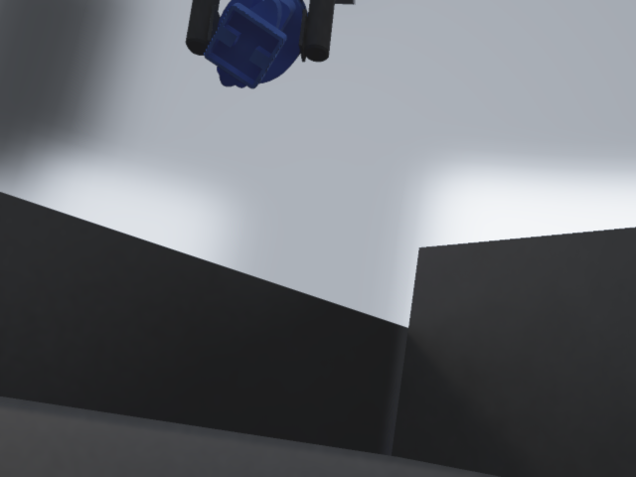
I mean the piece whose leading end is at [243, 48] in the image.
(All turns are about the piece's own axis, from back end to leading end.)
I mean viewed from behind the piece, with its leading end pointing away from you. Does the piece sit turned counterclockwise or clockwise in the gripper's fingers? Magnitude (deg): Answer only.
Counterclockwise, 31.2 deg
